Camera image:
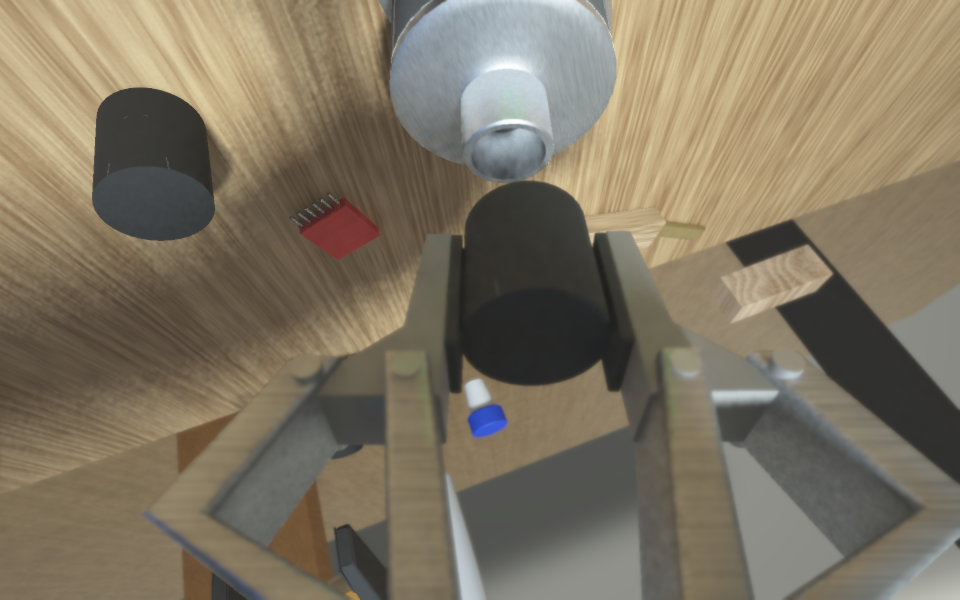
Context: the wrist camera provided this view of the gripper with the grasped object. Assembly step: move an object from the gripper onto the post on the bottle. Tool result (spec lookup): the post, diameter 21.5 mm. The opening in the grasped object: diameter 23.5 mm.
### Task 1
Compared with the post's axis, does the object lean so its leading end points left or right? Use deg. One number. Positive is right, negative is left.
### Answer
0
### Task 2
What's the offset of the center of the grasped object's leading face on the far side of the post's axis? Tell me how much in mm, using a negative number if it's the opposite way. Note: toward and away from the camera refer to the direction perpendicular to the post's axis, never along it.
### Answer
2.5
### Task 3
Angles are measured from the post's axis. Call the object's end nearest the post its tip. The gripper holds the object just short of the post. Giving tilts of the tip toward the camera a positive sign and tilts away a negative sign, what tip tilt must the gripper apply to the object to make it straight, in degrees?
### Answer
+20°
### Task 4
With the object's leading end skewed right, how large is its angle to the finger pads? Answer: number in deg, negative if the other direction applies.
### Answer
0
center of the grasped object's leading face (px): (524, 232)
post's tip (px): (508, 155)
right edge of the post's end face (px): (552, 149)
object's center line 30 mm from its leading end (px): (534, 334)
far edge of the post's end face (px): (511, 182)
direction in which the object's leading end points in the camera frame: [0.00, -0.71, 0.71]
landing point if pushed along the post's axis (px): (517, 161)
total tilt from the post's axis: 20°
